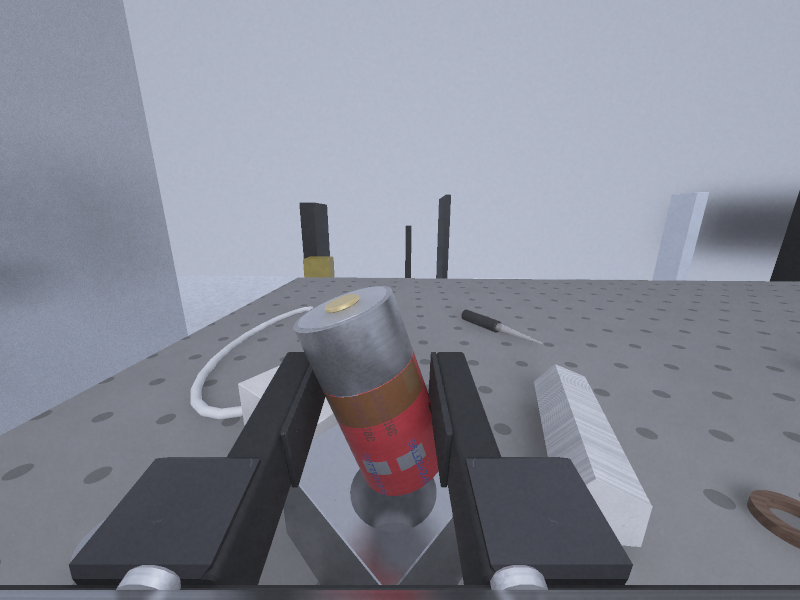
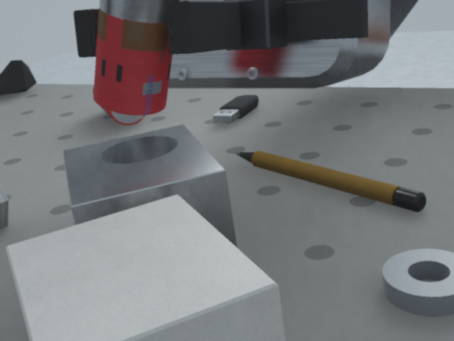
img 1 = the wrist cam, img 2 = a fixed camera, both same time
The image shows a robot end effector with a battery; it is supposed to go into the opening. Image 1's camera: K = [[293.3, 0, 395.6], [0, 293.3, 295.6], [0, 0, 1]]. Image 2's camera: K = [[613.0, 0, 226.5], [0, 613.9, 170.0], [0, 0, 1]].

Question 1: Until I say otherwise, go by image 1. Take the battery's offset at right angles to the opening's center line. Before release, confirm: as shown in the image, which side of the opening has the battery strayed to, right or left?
Right
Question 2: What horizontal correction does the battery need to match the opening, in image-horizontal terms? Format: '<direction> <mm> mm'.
left 3.3 mm
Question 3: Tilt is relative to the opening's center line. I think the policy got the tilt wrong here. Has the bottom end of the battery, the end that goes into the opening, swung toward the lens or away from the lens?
away
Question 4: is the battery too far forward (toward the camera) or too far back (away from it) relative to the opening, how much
too far forward, 3.9 mm
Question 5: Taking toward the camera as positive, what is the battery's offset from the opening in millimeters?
3.9 mm
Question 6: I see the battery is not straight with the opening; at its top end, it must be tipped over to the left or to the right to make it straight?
It must be tipped to the right.
